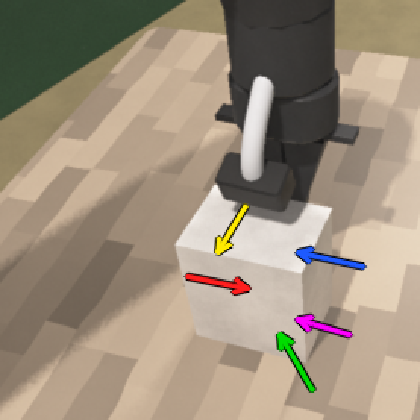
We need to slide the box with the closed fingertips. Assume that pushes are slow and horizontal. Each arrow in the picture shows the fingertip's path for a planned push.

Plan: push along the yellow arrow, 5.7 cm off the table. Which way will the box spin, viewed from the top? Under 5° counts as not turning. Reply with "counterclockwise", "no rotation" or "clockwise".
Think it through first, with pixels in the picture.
The push goes from (245, 206) to (218, 251).
In the picture, it goes mostly down.
The center of mass is at (261, 274). Projected to the push's height, it's at (260, 267).
The push's line passes left of the center of mass.
Pushing down, left of the center of mass, turns it counterclockwise.
Answer: counterclockwise
